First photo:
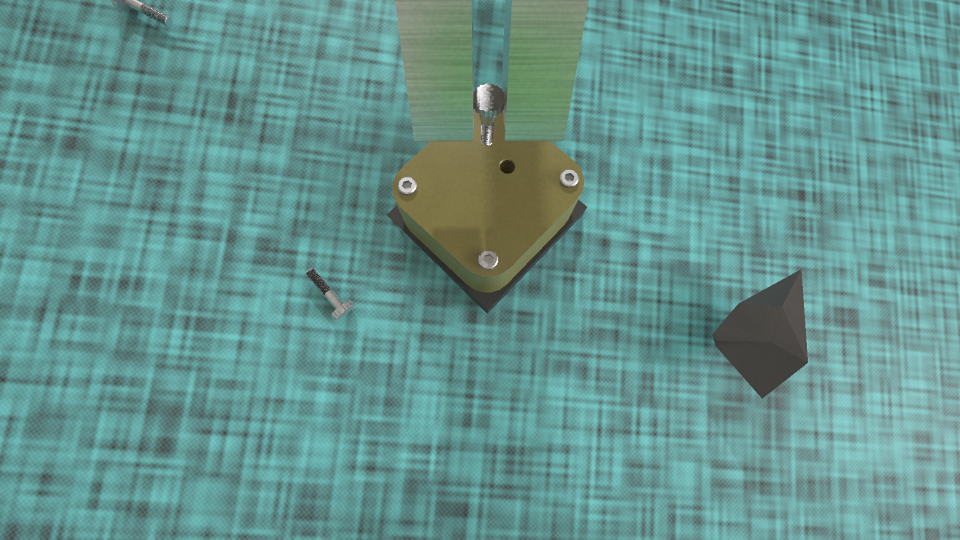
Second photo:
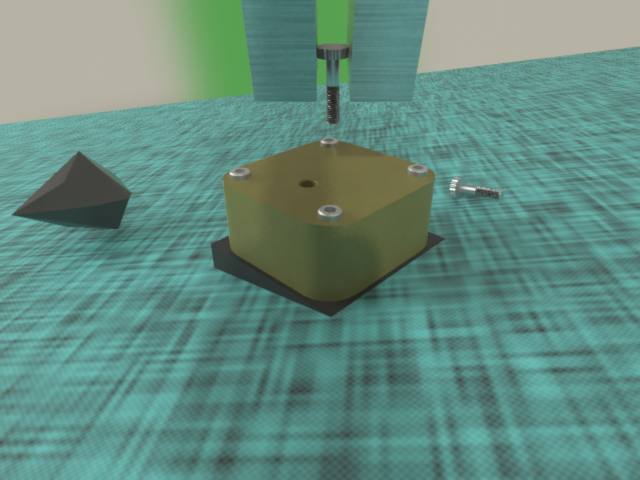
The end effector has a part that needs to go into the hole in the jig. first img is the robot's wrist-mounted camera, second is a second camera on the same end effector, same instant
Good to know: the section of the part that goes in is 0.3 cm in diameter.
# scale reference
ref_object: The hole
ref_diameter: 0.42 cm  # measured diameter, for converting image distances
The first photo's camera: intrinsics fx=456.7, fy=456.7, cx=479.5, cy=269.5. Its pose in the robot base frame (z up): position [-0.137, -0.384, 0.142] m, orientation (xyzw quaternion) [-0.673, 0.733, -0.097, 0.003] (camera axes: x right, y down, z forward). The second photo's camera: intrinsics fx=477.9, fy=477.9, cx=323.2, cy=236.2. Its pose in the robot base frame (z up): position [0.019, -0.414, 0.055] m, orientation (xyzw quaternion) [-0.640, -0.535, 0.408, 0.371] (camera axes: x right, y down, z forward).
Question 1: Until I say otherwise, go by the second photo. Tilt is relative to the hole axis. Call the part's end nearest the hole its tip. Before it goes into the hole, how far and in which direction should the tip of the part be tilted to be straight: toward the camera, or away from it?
2.1° toward the camera

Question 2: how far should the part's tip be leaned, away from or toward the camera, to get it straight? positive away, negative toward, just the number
-2.1°
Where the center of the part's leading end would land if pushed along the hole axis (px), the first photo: (485, 169)
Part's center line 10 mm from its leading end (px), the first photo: (488, 115)
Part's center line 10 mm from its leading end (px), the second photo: (332, 77)
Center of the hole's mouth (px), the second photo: (307, 183)
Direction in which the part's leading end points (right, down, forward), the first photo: [-0.02, 0.30, 0.95]

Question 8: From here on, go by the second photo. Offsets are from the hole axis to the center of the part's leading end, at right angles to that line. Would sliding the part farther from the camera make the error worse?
Yes

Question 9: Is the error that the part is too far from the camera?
Yes
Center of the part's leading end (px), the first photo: (486, 141)
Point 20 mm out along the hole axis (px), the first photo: (512, 125)
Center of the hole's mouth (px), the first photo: (507, 166)
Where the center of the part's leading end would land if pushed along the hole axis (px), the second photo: (332, 182)
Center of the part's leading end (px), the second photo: (333, 122)
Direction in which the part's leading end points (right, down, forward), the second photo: [0.02, 0.85, 0.53]
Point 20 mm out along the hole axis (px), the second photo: (306, 99)
